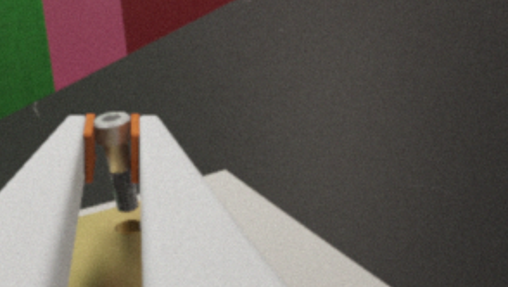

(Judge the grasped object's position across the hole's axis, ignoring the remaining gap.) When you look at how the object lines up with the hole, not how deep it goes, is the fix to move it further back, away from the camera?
No

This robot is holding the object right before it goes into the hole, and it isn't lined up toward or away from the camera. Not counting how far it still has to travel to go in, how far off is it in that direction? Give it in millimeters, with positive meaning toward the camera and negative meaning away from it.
-4.5 mm

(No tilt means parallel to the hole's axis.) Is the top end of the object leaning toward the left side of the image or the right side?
Left side
